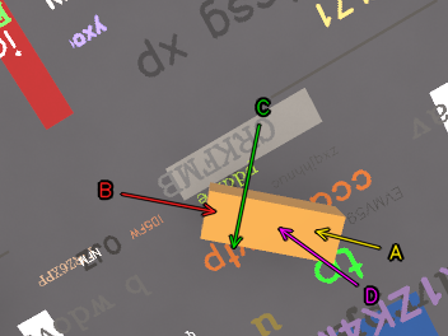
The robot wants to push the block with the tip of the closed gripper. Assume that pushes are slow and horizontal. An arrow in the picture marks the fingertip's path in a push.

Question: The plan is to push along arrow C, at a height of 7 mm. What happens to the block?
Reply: It slides, and turns counterclockwise by about 50° (seen from above).
